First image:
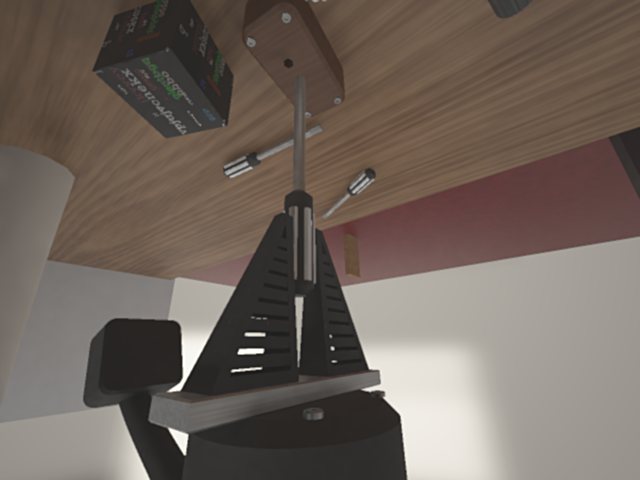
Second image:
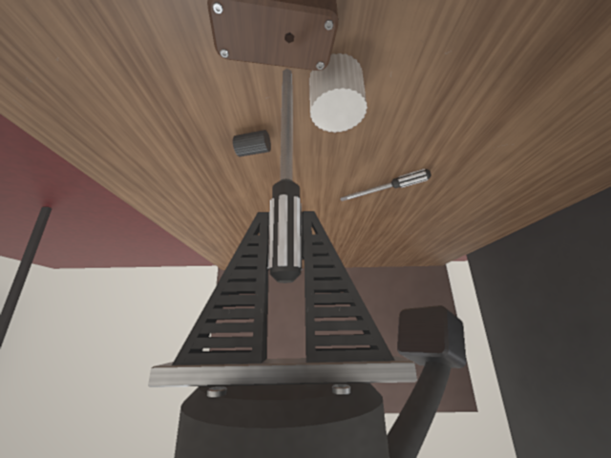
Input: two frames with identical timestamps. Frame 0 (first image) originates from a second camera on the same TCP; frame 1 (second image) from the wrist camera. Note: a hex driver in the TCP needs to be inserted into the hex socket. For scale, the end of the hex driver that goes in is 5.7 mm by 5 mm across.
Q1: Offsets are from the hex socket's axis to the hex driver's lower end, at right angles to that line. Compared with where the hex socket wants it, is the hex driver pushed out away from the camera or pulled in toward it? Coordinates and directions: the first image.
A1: Pulled in

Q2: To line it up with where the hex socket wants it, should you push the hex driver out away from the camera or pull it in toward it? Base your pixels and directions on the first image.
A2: Push out

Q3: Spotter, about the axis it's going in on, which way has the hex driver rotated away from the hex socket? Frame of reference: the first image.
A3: Counterclockwise

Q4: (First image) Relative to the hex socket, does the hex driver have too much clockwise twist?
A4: No.

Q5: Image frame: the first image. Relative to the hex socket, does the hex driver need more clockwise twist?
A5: Yes.

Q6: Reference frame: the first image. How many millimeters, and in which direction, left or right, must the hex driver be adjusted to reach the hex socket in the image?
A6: 6.5 mm, left

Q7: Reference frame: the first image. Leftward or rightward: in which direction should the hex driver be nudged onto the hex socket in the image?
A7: Leftward

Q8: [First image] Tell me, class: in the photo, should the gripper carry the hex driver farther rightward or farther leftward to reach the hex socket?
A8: It should carry it farther leftward.
